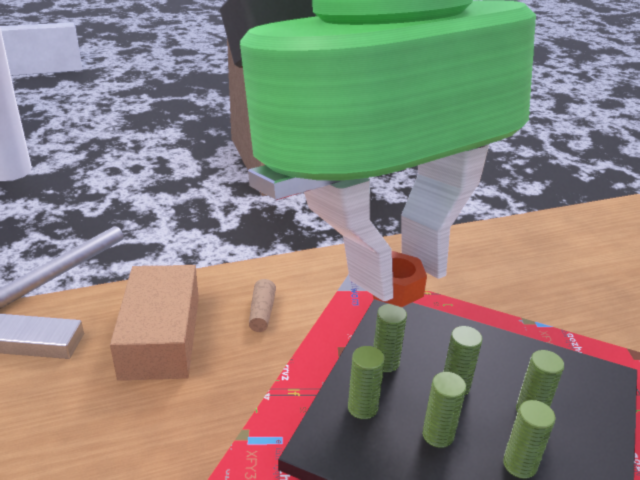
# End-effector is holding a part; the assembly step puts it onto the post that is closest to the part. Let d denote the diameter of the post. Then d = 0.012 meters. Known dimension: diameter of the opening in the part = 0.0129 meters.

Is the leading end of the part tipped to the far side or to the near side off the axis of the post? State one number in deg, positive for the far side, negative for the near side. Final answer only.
0
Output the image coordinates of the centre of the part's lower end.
(395, 289)
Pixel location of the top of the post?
(392, 312)
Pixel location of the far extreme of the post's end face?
(393, 303)
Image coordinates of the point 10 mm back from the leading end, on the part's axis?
(398, 268)
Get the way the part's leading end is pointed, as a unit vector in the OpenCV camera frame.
[-0.04, 0.83, 0.56]
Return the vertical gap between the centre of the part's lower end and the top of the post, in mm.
12 mm
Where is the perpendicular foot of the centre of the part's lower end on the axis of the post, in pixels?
(395, 289)
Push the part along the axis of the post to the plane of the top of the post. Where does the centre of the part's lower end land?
(392, 312)
